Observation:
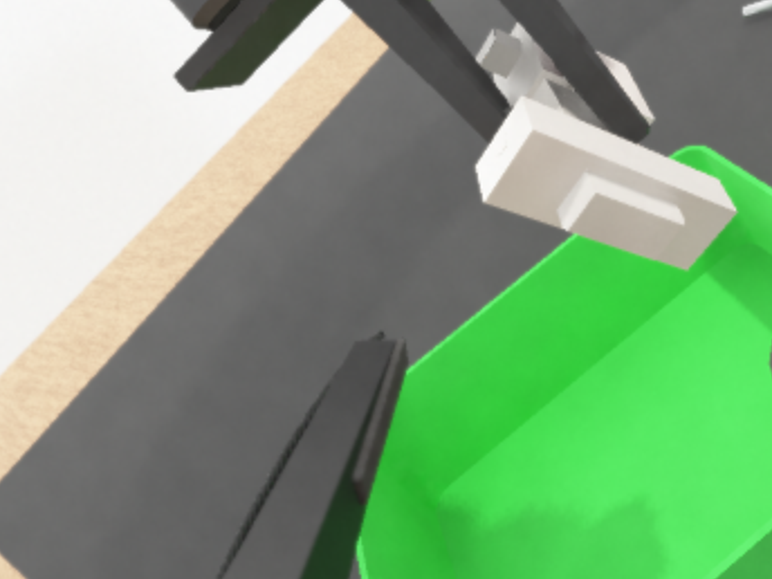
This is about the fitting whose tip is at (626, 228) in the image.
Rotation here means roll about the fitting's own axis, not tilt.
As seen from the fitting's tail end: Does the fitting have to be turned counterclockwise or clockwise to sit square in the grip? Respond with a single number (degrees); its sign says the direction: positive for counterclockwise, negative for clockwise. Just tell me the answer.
16

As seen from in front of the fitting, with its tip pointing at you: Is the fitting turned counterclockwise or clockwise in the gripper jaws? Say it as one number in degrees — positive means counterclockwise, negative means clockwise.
16

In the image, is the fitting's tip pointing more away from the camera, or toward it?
Toward
